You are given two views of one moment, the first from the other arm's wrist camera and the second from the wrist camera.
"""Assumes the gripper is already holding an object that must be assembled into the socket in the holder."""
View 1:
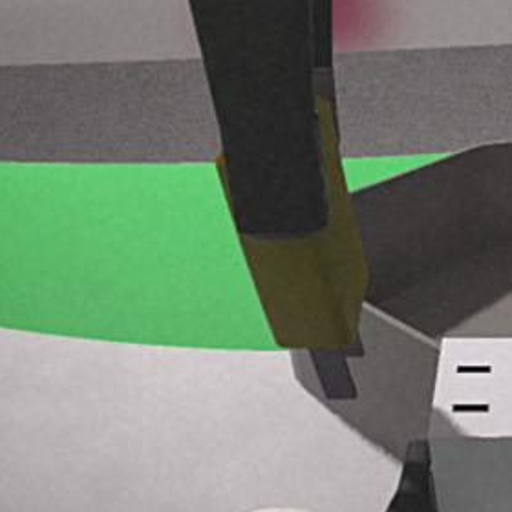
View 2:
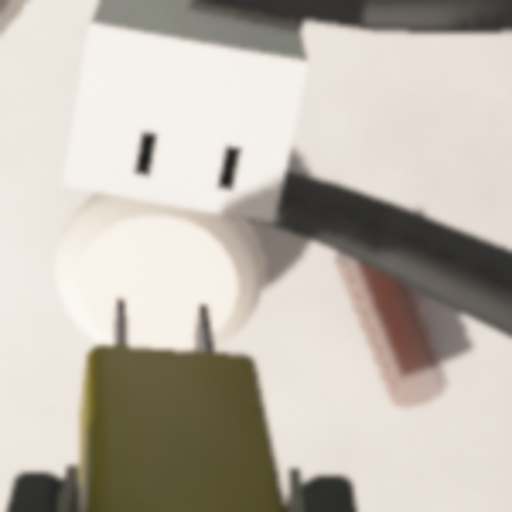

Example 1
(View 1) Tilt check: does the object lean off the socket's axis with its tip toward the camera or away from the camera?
Away
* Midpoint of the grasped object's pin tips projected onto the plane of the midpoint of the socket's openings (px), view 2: [160, 309]
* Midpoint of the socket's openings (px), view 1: [472, 388]
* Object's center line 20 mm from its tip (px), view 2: [167, 392]
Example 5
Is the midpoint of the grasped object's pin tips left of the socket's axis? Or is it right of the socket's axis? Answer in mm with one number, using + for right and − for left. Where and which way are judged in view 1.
-25.6
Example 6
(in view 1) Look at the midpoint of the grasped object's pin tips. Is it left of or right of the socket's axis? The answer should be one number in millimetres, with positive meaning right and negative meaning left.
-25.6
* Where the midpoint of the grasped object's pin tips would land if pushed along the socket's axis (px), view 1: [348, 384]
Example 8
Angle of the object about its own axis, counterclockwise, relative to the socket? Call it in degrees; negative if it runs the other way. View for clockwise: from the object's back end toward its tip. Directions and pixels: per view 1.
3
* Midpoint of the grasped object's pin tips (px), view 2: [159, 316]
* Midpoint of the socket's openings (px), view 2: [187, 161]
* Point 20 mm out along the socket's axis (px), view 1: [467, 312]
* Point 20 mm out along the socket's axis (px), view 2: [184, 214]
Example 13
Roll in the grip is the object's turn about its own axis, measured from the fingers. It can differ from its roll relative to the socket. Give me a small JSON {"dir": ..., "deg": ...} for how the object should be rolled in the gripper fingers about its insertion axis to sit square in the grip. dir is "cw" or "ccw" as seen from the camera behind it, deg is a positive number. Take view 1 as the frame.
{"dir": "ccw", "deg": 8}
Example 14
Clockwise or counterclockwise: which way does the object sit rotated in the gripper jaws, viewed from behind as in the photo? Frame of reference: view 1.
Clockwise
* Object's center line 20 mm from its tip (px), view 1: [323, 305]
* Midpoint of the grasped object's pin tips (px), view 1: [346, 376]
